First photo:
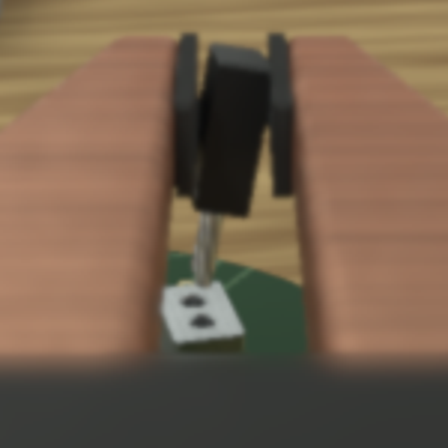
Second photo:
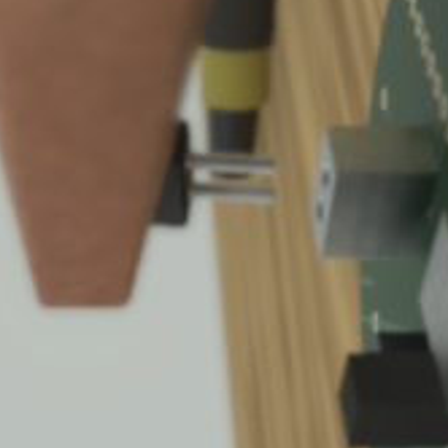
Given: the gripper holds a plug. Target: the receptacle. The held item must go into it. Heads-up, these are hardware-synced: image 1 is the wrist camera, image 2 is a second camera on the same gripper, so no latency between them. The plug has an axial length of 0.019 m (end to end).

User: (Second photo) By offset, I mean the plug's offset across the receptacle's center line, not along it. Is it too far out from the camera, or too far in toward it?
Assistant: Too far in toward the camera, 1 mm.
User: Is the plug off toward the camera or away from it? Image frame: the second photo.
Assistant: toward
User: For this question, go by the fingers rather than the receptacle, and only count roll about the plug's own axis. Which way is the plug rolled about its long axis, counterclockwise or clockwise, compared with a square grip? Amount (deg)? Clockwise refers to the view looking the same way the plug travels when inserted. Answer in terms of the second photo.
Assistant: counterclockwise, 7°
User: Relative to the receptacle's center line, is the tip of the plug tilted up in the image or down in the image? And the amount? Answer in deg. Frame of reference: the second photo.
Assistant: down, 5°
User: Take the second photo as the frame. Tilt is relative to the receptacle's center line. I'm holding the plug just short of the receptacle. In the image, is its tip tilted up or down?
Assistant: Down
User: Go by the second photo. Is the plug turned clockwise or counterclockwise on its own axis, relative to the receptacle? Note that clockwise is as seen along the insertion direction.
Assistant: clockwise
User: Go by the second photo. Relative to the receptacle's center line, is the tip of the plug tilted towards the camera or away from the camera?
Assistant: towards
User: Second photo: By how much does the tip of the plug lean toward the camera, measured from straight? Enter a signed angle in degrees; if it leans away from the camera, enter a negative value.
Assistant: 12°
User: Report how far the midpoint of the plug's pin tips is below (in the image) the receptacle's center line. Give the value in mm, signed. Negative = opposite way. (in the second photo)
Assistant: -1
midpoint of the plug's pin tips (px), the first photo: (200, 277)
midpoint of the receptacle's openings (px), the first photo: (198, 310)
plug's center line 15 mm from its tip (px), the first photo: (233, 101)
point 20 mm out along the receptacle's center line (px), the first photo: (195, 86)
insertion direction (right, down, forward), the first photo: [0.00, 0.95, 0.32]
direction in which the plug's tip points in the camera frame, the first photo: [-0.18, 0.97, 0.18]
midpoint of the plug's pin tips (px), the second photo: (274, 180)
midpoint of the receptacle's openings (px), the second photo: (322, 194)
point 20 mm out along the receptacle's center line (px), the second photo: (65, 197)
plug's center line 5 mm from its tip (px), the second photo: (209, 176)
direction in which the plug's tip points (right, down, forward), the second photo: [0.97, 0.08, -0.21]
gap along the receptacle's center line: 4 mm
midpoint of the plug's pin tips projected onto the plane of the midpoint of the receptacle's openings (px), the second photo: (325, 179)
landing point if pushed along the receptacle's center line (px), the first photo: (201, 320)
